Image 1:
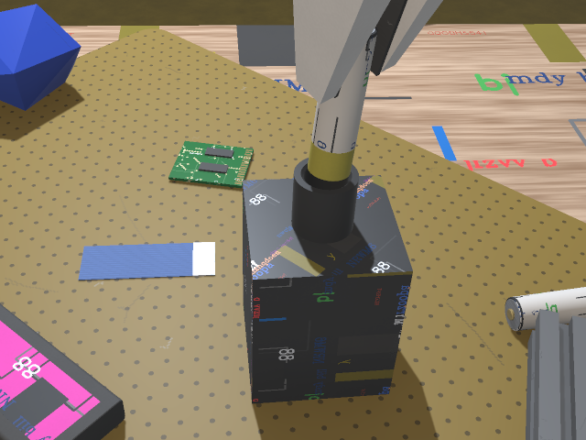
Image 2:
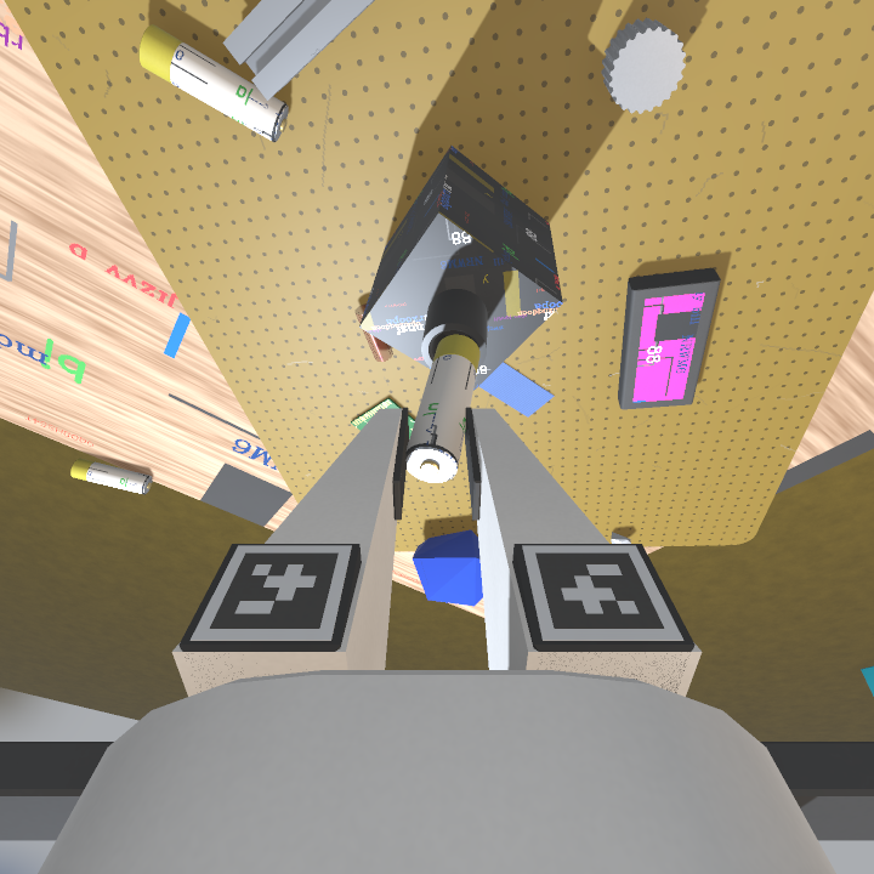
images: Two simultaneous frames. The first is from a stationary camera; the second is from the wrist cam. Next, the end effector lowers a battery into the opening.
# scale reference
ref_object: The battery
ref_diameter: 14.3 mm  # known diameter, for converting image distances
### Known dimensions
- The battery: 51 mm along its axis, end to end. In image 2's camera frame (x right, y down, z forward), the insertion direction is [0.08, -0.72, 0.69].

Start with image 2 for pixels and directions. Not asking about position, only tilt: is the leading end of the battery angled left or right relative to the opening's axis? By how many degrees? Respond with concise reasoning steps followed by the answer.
Leading end at [458, 352]
50 mm back along its center line: [430, 466]
If it were straight, that would be at [448, 468]
The difference has a component of 18.8 px left
At about 3.86 px/mm, that's 18.8 / 3.86 = 4.9 mm
Its rear end leans asin(4.9 / 50) = 6° that way, so its leading end points right
=> 6 degrees right
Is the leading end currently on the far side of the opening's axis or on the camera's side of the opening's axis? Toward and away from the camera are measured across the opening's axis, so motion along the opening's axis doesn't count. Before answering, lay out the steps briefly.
Image 2: leading end at [458, 352], opening at [453, 351]
Image 1: leading end at [328, 169], opening at [326, 174]
Let g be the gap along the axis, d the offset away from image 2's camera, and s the offset to the right in image 2
s ≈ 1.6 mm
In image 2 it looks 0.3 mm out along the axis: 0.6 g + 0.8 d - 0.01 s = 0.3
In image 1 it looks 0.7 mm across the axis (right is positive): -0.68 d - 0.73 s = 0.7
Solving: g = 4.2 mm, d = -2.7 mm
=> Camera's side
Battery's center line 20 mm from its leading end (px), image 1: [337, 116]
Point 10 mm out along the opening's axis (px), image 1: [328, 149]
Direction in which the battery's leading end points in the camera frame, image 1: [-0.12, 0.80, 0.59]
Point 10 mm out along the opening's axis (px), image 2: [452, 369]
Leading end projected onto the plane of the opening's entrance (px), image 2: [459, 345]
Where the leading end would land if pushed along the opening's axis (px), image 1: [327, 179]
